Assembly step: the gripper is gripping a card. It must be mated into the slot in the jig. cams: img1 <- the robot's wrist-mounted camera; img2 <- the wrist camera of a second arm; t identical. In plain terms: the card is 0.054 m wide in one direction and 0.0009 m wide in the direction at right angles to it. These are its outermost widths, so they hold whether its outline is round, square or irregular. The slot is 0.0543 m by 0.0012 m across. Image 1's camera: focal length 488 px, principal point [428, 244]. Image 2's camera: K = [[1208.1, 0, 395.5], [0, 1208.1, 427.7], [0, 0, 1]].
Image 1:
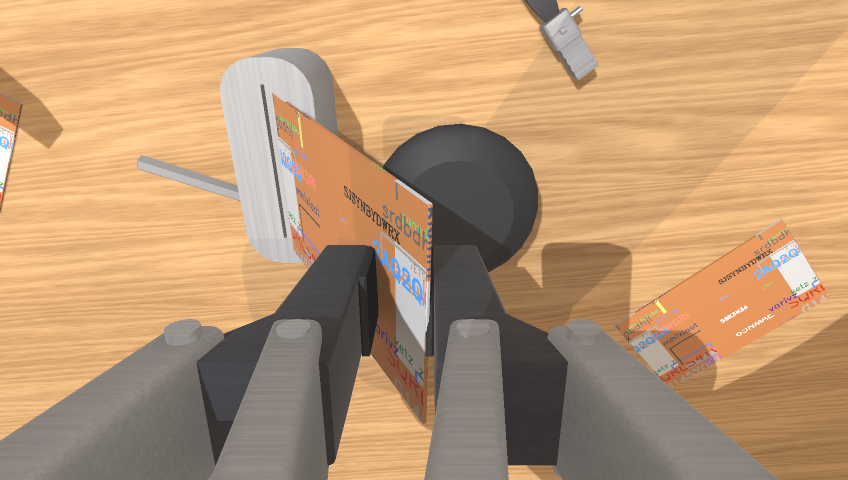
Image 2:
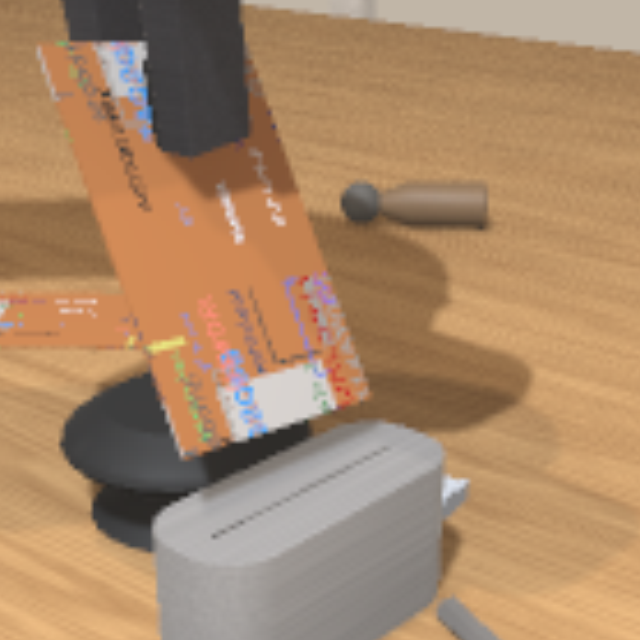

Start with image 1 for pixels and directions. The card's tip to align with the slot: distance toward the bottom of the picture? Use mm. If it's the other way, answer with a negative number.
-0.1
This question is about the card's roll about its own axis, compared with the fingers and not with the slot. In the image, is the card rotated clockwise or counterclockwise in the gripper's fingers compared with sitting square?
clockwise
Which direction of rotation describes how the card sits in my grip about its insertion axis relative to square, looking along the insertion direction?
Clockwise
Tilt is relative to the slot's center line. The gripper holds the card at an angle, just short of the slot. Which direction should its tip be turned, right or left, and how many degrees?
Right, 32 degrees
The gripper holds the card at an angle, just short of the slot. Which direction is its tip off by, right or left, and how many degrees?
Left, 32 degrees
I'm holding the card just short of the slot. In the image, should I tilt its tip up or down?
Down
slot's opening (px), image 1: [274, 166]
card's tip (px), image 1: [285, 178]
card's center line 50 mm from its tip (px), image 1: [350, 247]
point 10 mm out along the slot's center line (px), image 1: [266, 175]
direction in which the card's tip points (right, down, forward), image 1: [-0.53, -0.44, 0.72]
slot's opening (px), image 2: [307, 488]
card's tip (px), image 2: [284, 426]
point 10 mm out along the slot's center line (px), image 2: [307, 446]
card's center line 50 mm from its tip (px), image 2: [204, 203]
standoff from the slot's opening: 12.3 mm
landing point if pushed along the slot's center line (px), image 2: [284, 478]
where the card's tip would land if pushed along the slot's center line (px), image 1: [294, 166]
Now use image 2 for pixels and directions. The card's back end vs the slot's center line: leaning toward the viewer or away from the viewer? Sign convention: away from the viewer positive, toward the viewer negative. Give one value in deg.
+27
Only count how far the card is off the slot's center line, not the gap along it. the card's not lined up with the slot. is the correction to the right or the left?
to the right
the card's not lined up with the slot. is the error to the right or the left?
to the left
